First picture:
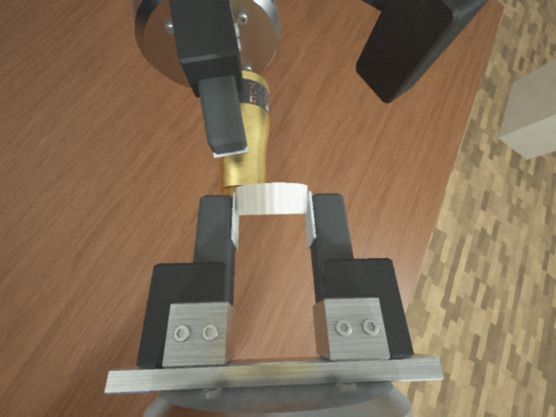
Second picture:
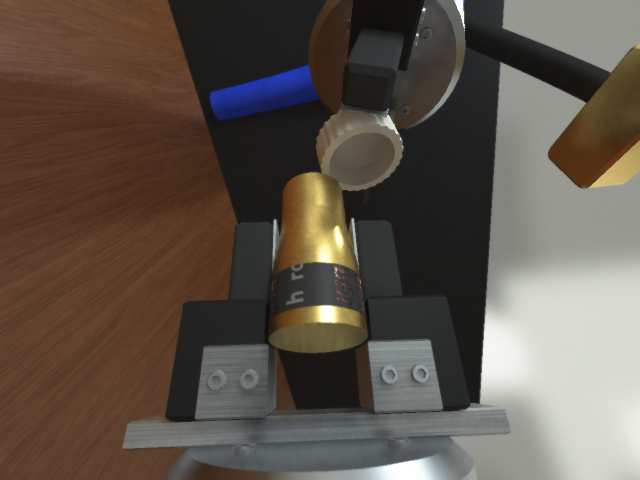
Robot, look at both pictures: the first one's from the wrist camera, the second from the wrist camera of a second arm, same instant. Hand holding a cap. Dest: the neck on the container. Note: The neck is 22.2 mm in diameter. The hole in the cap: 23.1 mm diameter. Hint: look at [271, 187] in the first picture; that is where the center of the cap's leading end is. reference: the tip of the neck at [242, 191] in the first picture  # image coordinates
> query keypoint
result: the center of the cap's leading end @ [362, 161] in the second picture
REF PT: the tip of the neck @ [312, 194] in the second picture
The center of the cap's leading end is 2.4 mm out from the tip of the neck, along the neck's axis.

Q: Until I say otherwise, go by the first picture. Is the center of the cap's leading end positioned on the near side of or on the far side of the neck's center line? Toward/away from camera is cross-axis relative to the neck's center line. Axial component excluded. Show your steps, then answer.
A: The first picture: leading end at [271, 187], neck at [242, 191]
The second picture: leading end at [362, 161], neck at [312, 194]
Let g be the gap along the axis, d the offset away from the first picture's camera, and s the offset to the right in the first picture
s ≈ 12.8 mm
In the first picture it looks -1.7 mm out along the axis: 0.97 g + 0.22 d - 0.01 s = -1.7
In the second picture it looks 17.7 mm across the axis (right is positive): -1.0 d = 17.7
Solving: g = 2.4 mm, d = -17.7 mm
Final answer: near side
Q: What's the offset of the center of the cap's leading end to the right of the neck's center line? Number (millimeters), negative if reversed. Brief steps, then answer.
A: Leading end at [271, 187], neck at [242, 191]
Gap along the axis ≈ 2.4 mm
Pushed straight on, it lands at [271, 181]
Its miss has a component of 28.6 px right
Scale that way ≈ 2.24 px/mm
Offset = 28.6 / 2.24 = 12.8 mm
Final answer: 12.8
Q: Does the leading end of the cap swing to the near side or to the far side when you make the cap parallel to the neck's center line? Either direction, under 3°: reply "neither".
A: far side
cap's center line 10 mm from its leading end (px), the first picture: [272, 211]
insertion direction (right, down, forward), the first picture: [-0.02, -0.99, 0.16]
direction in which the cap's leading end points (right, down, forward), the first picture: [-0.03, -1.00, 0.03]
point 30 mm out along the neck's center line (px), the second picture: [310, 144]
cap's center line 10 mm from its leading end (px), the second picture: [355, 143]
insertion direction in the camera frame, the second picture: [0.04, 0.81, -0.58]
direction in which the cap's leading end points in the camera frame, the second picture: [0.16, 0.81, -0.56]
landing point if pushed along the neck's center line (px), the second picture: [363, 165]
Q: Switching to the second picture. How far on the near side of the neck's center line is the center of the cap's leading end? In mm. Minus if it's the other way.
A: 10.6
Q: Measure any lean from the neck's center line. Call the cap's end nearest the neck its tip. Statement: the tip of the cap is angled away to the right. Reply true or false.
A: true
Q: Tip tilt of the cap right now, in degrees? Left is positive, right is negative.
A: -7°
